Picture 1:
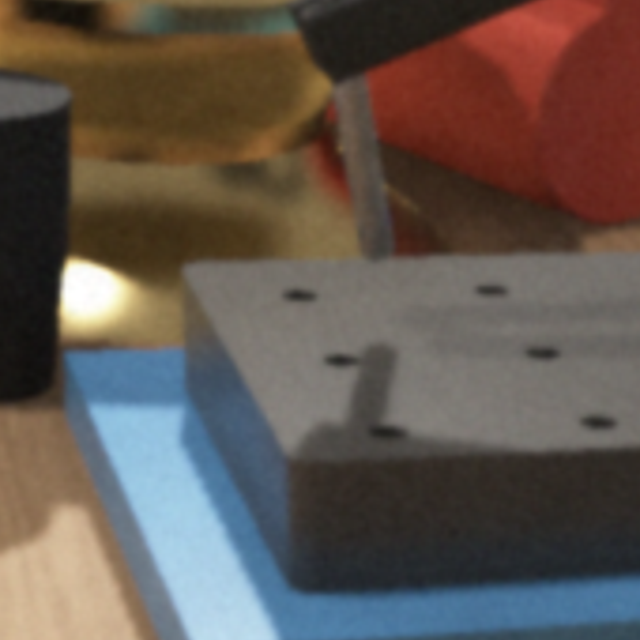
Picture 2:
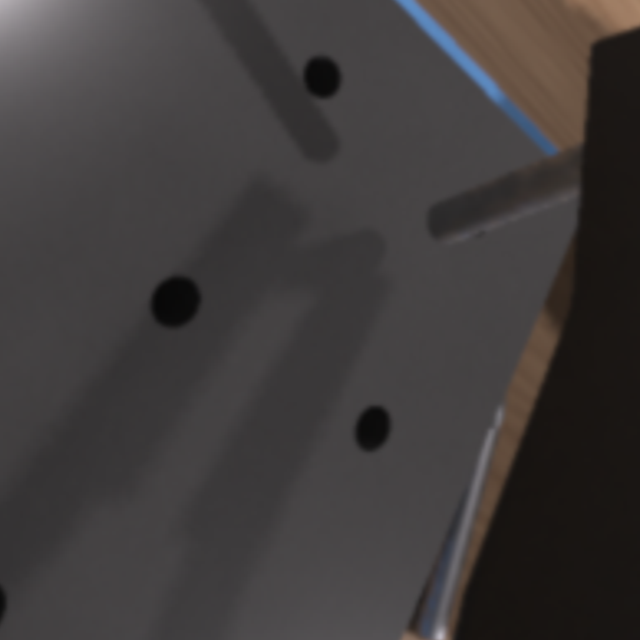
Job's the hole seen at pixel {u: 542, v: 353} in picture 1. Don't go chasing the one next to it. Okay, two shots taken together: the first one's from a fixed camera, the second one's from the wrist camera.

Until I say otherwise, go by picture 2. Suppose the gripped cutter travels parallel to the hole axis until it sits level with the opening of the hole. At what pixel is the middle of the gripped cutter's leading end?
[386, 225]
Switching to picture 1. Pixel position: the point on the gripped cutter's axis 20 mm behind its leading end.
[355, 121]
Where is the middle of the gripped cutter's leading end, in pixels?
[378, 254]
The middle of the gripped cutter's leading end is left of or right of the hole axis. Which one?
Left
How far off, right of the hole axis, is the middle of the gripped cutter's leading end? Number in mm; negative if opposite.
-22
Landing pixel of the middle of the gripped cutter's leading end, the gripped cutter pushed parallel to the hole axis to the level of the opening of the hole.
[377, 319]
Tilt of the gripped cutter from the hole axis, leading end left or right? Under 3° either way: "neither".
Right
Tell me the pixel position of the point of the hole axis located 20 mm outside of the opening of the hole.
[547, 211]
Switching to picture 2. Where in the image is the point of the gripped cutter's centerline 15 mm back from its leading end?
[538, 185]
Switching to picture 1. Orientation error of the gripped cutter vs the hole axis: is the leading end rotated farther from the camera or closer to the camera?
Farther
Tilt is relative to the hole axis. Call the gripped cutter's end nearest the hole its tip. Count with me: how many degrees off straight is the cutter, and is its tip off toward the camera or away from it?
11 degrees, away from the camera.
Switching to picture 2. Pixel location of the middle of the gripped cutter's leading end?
[440, 224]
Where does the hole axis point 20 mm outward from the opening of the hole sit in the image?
[302, 308]
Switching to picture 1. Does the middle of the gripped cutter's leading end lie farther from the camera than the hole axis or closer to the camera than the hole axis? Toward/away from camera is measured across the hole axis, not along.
Farther
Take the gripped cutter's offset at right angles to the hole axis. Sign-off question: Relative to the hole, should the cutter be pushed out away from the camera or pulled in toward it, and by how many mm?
In toward the camera, 11 mm
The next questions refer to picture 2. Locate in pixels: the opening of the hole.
[176, 301]
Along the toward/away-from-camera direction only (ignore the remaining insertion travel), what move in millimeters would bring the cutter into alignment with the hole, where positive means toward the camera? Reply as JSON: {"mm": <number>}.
{"mm": 24}
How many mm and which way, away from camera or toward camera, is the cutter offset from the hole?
24 mm away from the camera.
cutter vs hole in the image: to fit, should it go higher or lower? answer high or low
low
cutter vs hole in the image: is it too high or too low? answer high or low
high
